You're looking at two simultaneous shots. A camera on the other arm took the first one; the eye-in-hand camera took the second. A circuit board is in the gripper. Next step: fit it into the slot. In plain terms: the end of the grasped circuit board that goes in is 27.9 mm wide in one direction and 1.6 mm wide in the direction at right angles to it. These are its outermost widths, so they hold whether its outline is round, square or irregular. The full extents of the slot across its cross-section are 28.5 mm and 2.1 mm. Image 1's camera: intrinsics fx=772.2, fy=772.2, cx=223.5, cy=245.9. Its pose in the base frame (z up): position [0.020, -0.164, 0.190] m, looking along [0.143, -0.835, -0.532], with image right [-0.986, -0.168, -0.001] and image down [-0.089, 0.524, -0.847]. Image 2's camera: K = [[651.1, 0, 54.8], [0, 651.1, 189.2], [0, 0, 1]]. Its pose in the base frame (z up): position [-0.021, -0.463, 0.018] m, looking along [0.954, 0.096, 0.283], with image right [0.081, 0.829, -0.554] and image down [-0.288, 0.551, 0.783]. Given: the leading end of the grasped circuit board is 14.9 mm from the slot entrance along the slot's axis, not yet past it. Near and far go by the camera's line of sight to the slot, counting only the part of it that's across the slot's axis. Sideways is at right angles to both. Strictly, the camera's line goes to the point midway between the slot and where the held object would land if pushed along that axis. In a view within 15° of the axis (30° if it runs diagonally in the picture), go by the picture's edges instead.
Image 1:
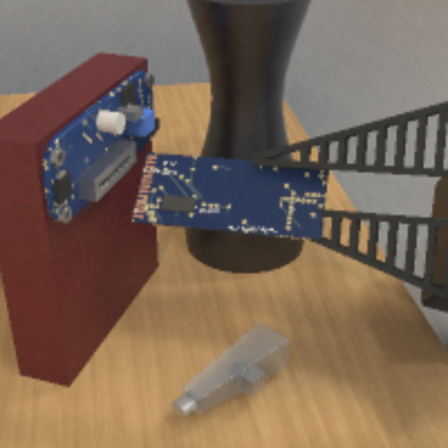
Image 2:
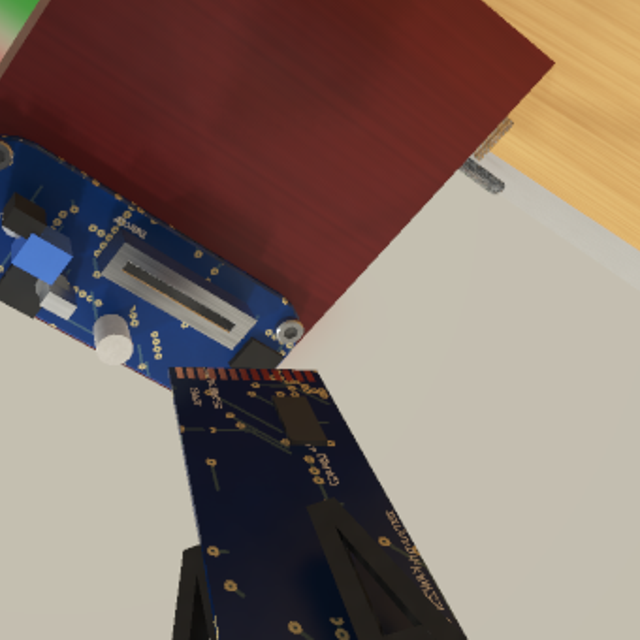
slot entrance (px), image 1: (116,170)
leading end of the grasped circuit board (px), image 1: (140,186)
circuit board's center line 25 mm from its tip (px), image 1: (207,192)
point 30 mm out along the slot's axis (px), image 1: (190,182)
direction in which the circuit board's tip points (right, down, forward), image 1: [-0.98, -0.10, 0.18]
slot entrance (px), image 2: (180,298)
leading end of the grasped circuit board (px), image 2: (241,371)
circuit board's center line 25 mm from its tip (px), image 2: (275,464)
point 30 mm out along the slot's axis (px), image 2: (222,393)
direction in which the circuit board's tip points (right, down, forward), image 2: [0.06, -0.31, 0.95]
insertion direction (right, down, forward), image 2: [-0.05, -0.37, 0.93]
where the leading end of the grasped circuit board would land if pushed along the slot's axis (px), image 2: (219,327)
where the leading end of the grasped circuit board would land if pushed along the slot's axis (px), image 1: (102,180)

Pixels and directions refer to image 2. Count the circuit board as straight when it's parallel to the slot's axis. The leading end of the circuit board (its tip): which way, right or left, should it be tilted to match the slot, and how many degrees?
Left, 4°

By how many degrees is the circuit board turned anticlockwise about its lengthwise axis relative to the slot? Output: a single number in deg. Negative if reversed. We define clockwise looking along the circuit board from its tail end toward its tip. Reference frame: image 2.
34

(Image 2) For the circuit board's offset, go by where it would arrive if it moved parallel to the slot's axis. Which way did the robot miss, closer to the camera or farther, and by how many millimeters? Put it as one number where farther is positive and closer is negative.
+10.6 mm

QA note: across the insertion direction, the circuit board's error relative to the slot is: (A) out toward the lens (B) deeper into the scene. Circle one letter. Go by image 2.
B

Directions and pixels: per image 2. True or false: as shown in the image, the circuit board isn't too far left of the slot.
True

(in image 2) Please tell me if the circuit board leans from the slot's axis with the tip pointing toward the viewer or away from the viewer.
away

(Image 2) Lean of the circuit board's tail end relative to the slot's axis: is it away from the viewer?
no

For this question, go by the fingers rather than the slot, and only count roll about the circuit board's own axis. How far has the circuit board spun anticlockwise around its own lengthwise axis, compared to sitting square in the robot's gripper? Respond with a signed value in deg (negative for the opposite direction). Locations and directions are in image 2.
-28
